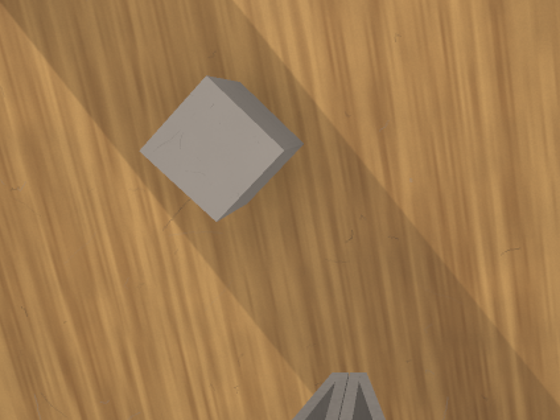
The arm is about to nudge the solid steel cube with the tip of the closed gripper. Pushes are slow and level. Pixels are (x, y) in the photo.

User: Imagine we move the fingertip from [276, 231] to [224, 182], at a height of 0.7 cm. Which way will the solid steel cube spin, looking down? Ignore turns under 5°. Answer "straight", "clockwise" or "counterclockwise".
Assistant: clockwise
